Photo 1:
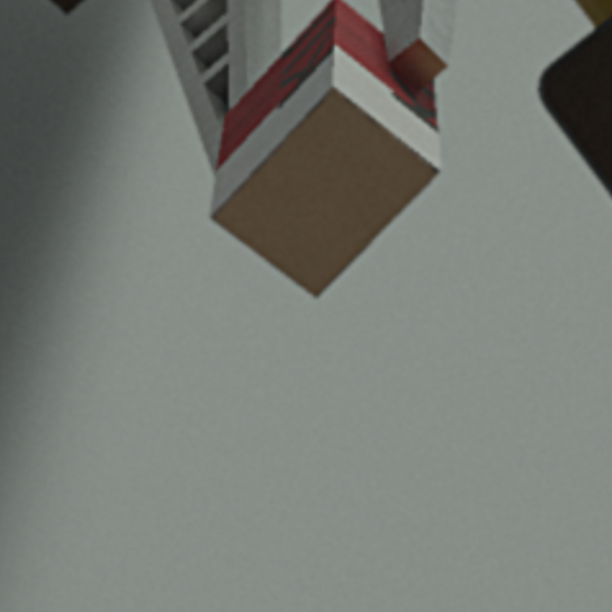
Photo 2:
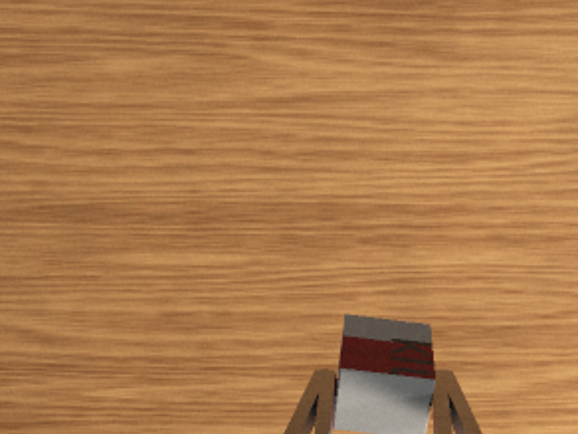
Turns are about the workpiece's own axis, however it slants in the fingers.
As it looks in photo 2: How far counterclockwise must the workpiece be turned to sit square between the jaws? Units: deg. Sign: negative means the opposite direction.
7

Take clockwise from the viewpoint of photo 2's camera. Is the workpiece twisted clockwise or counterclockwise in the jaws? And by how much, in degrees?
clockwise, 7 deg

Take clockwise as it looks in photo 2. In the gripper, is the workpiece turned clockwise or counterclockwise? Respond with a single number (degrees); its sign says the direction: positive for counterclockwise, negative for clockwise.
-7

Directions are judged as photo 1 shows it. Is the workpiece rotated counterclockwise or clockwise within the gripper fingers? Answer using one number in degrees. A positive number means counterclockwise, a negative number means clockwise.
7
